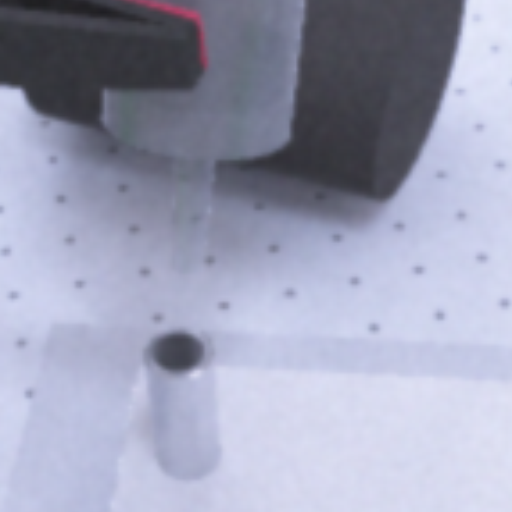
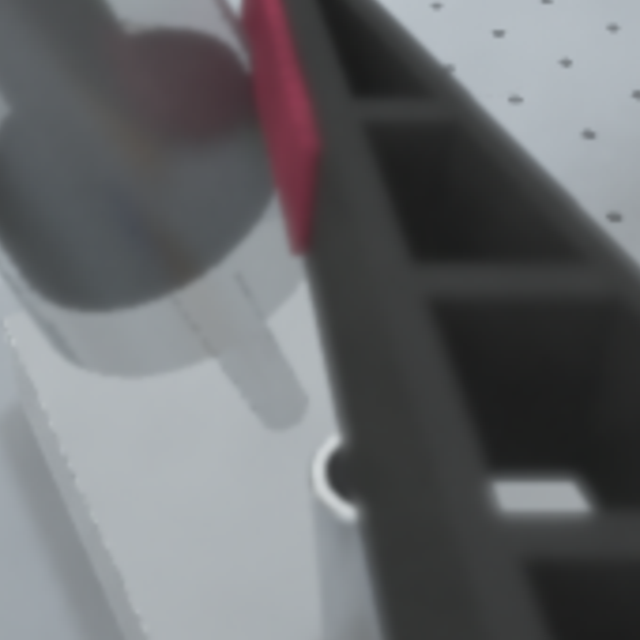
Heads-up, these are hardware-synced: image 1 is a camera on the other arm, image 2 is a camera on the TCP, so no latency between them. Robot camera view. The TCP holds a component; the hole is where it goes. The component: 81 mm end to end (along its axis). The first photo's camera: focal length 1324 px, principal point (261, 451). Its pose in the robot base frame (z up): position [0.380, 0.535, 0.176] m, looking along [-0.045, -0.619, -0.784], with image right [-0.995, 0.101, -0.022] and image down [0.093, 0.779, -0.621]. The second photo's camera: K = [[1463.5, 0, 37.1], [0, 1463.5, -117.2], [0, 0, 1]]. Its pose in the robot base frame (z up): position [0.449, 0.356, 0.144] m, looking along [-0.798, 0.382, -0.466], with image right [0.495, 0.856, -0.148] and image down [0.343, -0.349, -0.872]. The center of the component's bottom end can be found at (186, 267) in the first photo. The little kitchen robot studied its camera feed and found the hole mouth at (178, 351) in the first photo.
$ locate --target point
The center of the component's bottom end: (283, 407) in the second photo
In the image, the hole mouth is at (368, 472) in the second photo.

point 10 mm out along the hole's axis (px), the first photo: (172, 300)
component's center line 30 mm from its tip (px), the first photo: (202, 48)
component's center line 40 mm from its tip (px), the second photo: (51, 44)
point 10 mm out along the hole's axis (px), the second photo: (363, 387)
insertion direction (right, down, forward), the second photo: [0.15, 0.87, 0.47]
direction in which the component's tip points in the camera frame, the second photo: [0.46, 0.77, 0.44]
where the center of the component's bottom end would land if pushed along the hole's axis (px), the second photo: (291, 492)
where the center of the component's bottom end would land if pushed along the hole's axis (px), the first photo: (191, 318)
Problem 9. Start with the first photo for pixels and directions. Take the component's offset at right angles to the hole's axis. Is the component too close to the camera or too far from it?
Too far
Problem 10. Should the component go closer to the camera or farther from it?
Closer
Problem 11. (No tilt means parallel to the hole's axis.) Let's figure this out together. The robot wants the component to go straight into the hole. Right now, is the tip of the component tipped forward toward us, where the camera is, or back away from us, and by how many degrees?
Forward toward us, 17 degrees.
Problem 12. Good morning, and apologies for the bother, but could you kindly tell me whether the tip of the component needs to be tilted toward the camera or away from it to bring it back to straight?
Away
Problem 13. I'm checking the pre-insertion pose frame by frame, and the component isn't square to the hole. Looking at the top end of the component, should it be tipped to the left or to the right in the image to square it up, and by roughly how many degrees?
To the left, about 8°
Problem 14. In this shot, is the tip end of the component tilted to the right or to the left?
It's tilted to the left.
